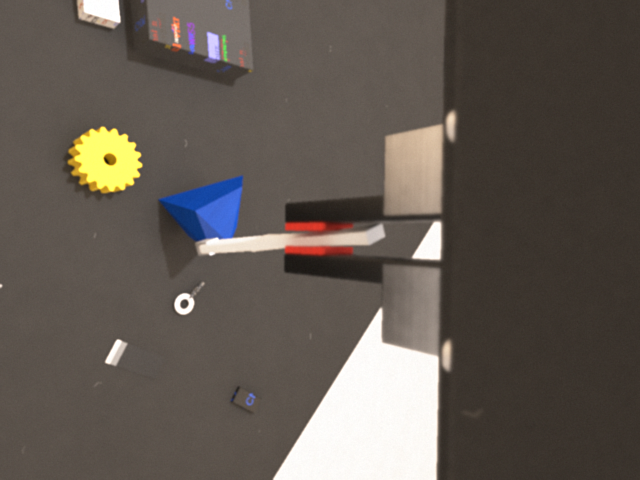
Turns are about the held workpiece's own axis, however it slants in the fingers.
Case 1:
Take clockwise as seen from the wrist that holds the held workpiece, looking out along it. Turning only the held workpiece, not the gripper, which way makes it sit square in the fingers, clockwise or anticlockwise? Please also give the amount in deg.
17° clockwise

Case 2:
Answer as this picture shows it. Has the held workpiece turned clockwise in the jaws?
No
